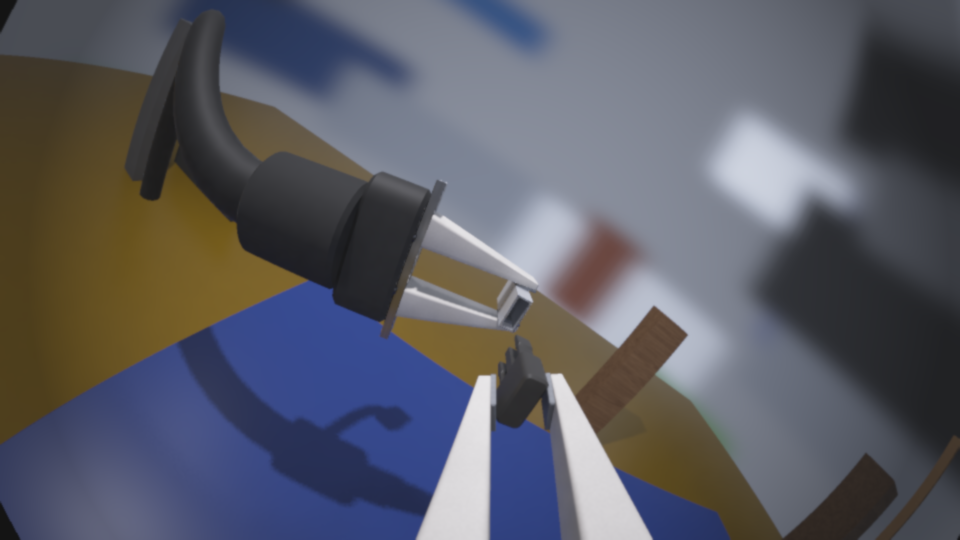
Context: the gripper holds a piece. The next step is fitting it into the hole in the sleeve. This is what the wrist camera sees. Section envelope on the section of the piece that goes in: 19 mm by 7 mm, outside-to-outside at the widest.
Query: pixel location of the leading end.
[513, 352]
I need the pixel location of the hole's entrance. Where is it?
[515, 314]
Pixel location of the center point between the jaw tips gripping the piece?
[519, 388]
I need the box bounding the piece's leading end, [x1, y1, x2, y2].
[497, 334, 529, 370]
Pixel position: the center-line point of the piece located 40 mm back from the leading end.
[521, 400]
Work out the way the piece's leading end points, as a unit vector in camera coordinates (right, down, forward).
[0.00, -0.19, 0.98]
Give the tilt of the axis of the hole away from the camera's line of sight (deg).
19.9 deg
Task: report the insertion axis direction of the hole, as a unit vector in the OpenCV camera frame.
[0.01, -0.20, 0.98]
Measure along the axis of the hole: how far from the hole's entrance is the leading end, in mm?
42 mm
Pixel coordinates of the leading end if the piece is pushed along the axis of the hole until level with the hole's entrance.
[509, 320]
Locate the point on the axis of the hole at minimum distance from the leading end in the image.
[521, 344]
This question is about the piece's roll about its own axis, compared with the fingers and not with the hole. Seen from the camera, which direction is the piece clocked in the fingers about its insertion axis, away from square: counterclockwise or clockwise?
clockwise
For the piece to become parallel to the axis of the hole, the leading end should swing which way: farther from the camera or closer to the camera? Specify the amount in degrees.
closer, 0.6 deg
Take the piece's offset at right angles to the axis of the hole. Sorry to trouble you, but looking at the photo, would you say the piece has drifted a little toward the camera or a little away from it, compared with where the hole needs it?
away
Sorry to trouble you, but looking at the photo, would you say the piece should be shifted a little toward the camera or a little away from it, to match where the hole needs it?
toward
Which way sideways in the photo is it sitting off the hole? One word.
left
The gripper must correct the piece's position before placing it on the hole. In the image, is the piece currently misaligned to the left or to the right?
To the left
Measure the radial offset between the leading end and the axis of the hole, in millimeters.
5 mm
